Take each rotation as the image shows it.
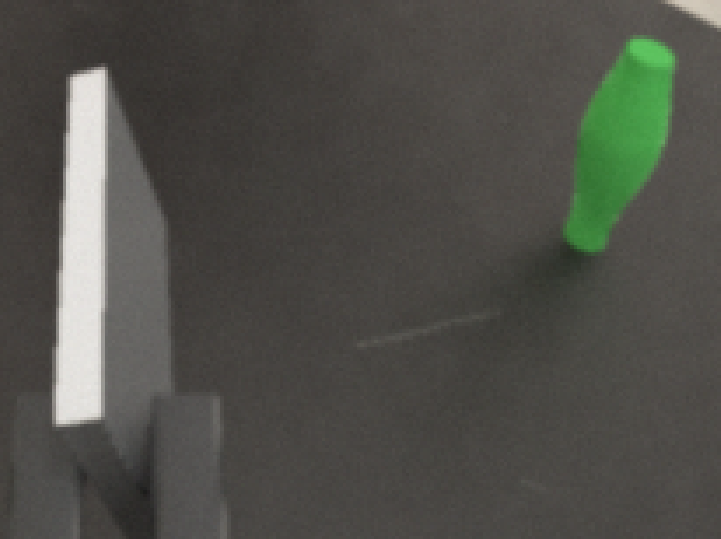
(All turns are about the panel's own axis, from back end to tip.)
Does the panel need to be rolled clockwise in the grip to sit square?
yes

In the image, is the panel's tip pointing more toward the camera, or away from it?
away

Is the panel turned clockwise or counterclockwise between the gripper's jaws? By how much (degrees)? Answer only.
counterclockwise, 17°
